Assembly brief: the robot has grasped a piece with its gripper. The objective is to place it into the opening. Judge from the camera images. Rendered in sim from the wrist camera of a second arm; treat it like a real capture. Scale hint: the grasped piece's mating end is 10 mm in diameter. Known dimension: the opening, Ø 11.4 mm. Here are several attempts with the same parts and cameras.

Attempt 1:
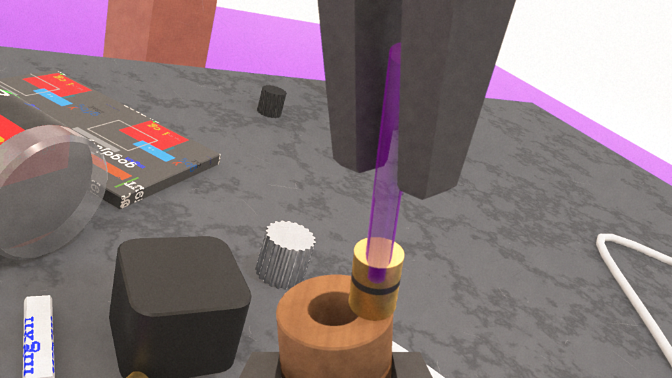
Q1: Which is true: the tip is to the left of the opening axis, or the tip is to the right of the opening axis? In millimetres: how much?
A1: right, 7.9 mm
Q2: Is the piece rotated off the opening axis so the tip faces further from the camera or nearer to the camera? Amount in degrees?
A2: further, 4 degrees
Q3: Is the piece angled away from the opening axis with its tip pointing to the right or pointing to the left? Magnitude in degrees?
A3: left, 5 degrees
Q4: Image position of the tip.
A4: (372, 304)

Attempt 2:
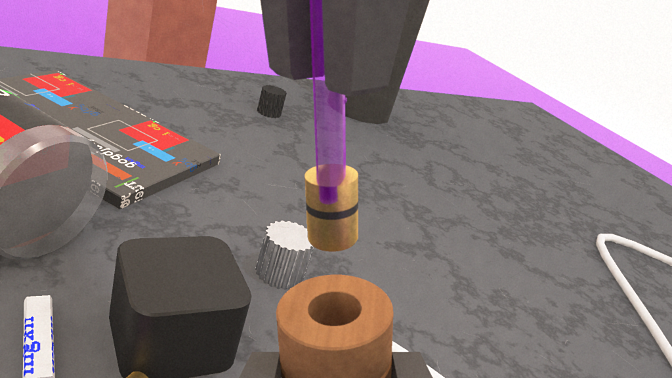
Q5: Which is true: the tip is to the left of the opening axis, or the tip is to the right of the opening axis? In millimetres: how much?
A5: 0.0 mm
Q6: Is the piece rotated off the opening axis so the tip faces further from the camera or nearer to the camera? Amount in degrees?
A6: 0 degrees
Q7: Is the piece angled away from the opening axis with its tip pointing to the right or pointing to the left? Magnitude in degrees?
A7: 0 degrees
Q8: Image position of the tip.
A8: (332, 238)

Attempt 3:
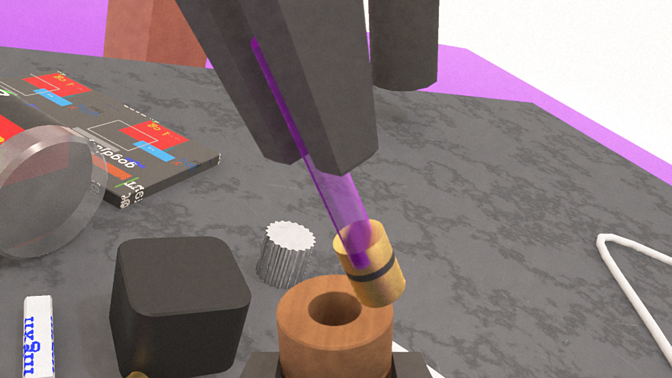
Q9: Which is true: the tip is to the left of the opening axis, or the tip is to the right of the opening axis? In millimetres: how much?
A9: right, 9.6 mm
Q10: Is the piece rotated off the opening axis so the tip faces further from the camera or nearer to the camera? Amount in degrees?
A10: further, 5 degrees
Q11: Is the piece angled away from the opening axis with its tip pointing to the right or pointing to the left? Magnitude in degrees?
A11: right, 19 degrees
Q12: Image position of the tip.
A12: (381, 290)

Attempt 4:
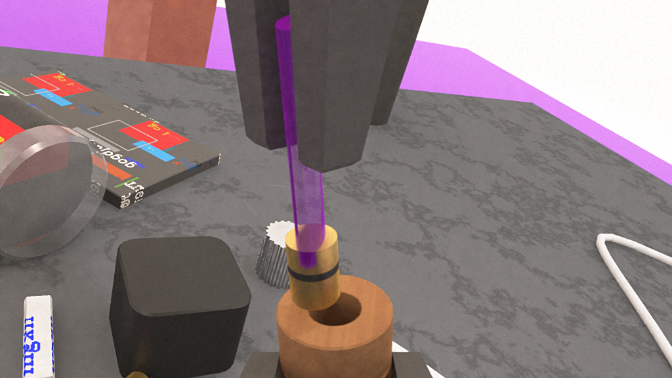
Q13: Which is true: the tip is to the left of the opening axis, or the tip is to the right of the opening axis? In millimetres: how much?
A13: left, 3.8 mm
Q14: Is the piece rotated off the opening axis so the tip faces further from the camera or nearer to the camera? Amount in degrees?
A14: further, 2 degrees
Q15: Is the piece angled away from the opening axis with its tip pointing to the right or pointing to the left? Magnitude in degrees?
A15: right, 2 degrees
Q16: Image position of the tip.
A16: (315, 294)

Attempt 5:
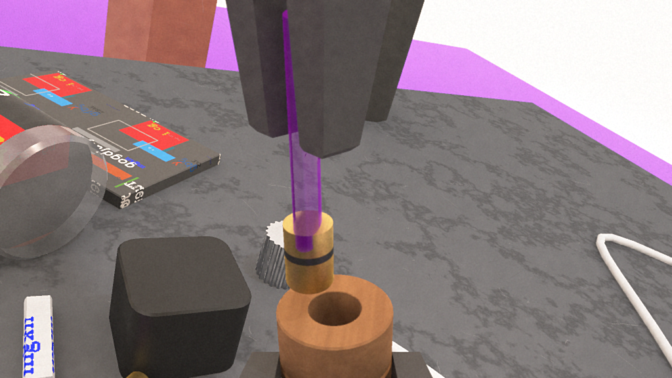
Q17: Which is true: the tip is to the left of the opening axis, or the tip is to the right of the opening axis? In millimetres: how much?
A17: left, 4.9 mm
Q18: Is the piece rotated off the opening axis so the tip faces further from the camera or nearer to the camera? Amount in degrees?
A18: further, 1 degree
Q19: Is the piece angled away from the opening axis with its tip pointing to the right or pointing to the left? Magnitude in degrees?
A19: 0 degrees
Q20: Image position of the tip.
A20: (310, 280)

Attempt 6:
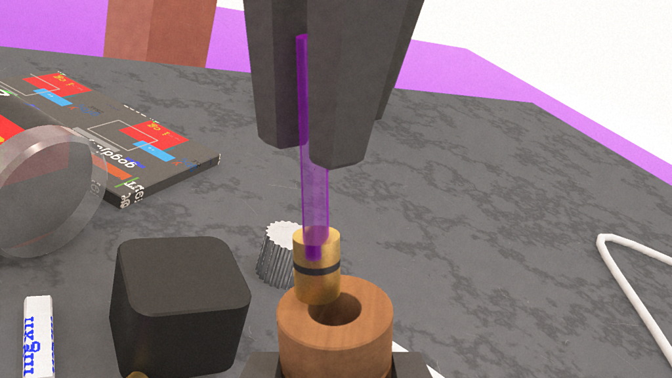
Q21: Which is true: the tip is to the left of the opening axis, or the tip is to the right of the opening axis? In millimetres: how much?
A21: left, 3.5 mm
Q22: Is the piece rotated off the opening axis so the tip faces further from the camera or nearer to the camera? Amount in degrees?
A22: nearer, 6 degrees
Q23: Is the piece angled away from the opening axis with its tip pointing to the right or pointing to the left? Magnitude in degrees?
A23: left, 1 degree
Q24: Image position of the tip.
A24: (317, 293)

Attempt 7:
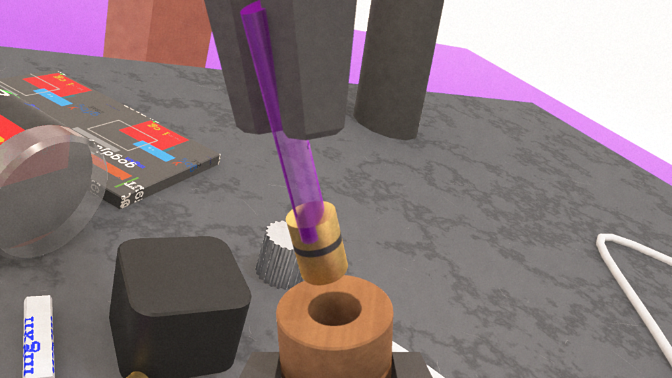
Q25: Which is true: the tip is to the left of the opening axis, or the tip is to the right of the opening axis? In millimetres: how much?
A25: left, 1.8 mm
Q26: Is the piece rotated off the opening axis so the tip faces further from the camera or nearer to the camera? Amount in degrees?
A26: further, 1 degree
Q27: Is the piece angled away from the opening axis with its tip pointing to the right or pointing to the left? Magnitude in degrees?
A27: right, 10 degrees
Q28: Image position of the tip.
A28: (324, 270)

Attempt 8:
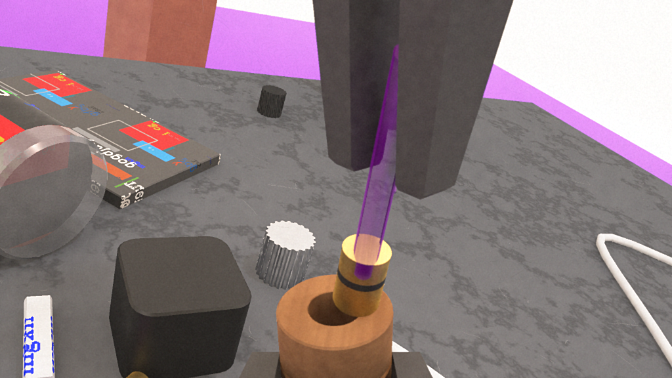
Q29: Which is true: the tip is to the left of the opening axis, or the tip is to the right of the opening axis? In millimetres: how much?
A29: right, 4.5 mm
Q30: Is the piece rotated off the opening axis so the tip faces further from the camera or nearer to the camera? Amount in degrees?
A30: further, 5 degrees
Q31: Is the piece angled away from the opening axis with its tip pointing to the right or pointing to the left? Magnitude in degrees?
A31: left, 9 degrees
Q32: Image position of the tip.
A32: (355, 300)
